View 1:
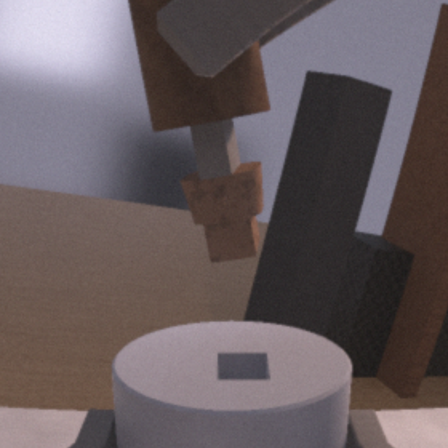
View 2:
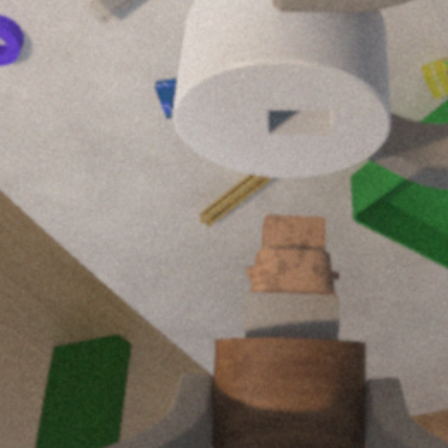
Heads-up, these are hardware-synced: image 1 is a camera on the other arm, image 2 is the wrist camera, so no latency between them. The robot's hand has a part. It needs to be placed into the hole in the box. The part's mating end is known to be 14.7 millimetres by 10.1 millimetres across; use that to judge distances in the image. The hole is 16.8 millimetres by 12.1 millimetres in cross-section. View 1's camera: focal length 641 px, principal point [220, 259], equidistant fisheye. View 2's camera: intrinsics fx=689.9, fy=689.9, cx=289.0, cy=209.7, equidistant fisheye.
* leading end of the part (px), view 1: [236, 252]
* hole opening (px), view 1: [242, 365]
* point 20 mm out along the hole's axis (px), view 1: [243, 284]
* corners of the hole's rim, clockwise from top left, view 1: [217, 352], [266, 352], [270, 380], [216, 380]
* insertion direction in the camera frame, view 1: [0.00, 0.97, 0.23]
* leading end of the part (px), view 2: [293, 220]
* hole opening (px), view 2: [299, 123]
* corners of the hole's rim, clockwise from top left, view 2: [267, 109], [333, 111], [330, 136], [268, 134]
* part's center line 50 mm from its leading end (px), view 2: [289, 426]
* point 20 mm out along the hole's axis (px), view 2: [298, 191]
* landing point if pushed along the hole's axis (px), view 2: [296, 126]
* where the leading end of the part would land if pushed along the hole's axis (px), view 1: [236, 364]
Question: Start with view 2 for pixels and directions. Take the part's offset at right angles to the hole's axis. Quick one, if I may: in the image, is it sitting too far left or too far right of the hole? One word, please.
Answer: left
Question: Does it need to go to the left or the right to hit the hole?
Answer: right
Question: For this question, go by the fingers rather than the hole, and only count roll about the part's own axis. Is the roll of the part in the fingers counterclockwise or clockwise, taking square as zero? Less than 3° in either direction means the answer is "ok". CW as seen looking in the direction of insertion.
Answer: clockwise
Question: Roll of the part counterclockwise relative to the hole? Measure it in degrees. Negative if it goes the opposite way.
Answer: -6
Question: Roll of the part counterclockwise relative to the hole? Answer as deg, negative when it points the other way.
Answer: -6
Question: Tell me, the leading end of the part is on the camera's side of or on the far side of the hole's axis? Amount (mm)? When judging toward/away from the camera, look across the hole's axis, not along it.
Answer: far side, 2 mm
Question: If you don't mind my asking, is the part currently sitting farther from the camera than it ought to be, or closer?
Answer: farther
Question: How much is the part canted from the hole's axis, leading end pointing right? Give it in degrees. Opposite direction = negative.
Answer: -1
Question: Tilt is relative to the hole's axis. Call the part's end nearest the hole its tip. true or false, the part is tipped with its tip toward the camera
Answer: true
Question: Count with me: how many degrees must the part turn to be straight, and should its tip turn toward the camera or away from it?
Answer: 10 degrees, away from the camera.
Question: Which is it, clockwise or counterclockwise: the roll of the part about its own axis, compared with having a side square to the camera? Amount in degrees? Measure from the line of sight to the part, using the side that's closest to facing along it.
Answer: clockwise, 6°
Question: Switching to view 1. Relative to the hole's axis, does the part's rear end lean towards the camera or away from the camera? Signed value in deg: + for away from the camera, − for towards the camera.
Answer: -1
